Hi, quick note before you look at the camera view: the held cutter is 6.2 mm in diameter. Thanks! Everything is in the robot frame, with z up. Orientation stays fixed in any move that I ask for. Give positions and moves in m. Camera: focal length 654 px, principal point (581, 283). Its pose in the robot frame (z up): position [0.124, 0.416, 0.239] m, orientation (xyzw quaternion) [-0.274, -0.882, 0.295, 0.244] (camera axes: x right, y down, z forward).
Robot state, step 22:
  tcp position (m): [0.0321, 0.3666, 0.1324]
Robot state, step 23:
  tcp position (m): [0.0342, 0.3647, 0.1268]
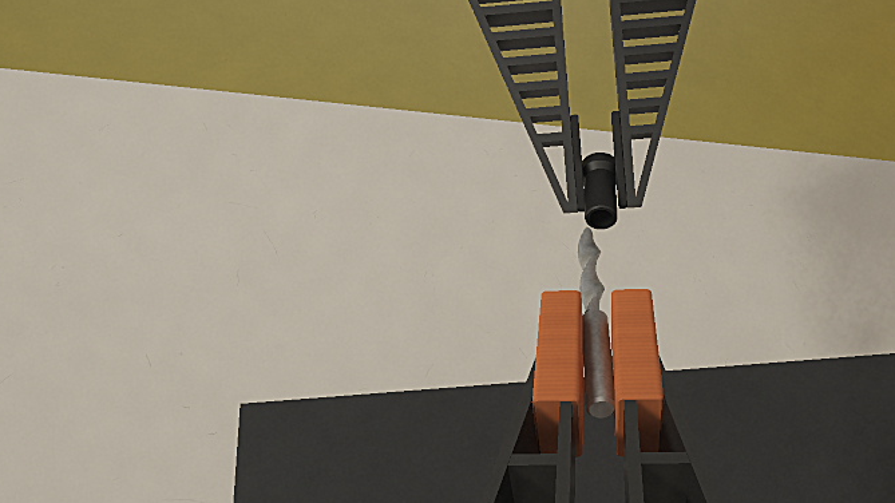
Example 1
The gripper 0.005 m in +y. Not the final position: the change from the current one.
[0.0000, 0.0050, 0.0000]

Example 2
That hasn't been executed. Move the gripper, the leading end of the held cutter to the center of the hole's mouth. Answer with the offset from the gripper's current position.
[-0.0063, -0.0024, 0.0021]

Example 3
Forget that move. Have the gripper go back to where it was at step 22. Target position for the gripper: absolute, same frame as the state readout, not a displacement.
[0.0321, 0.3666, 0.1324]
